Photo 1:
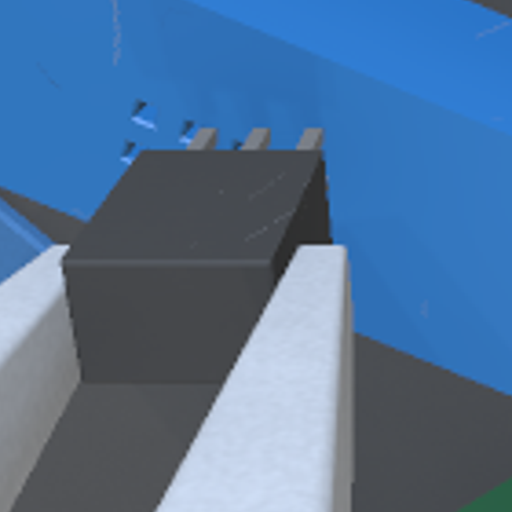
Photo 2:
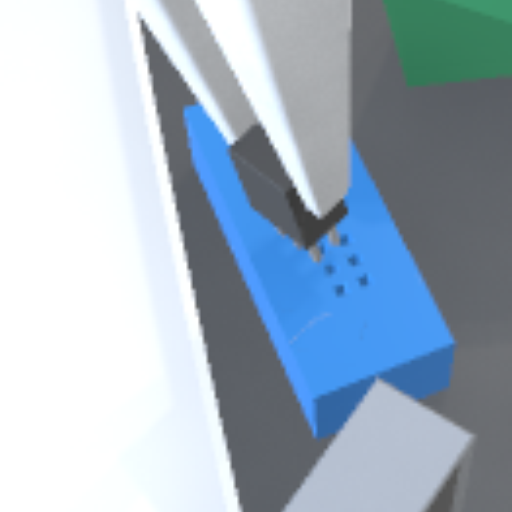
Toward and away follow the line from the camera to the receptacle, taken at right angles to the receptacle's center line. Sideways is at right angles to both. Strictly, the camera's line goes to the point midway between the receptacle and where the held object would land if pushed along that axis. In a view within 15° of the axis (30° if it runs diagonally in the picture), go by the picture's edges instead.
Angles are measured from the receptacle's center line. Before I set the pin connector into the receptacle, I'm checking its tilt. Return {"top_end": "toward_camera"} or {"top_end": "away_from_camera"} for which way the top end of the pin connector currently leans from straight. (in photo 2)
{"top_end": "away_from_camera"}
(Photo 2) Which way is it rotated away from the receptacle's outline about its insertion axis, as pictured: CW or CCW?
CCW
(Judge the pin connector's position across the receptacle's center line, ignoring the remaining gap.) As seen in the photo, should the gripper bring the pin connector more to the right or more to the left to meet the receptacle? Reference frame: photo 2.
It should bring it more to the right.
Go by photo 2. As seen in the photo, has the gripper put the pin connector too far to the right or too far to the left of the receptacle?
It has put it too far to the left.
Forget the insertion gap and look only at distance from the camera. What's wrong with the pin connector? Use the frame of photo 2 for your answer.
Too far from the camera.
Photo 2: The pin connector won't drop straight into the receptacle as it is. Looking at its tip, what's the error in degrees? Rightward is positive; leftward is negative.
+9°
